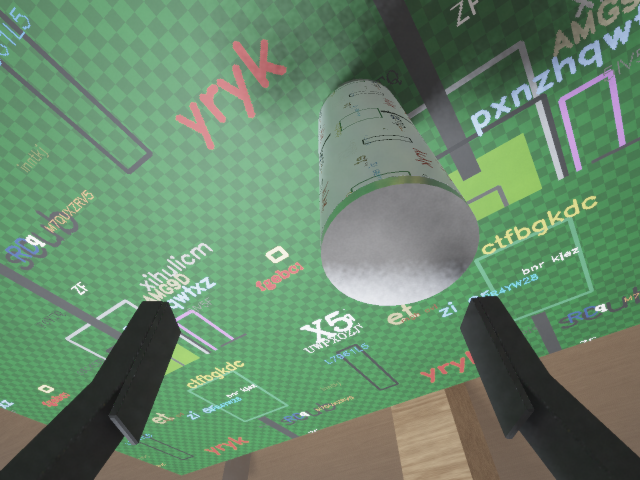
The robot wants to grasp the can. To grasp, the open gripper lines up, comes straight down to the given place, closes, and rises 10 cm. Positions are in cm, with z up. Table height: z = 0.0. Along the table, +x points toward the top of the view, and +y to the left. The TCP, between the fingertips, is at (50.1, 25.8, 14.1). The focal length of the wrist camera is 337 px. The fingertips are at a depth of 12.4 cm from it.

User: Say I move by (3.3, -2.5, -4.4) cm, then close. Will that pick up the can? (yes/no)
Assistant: yes
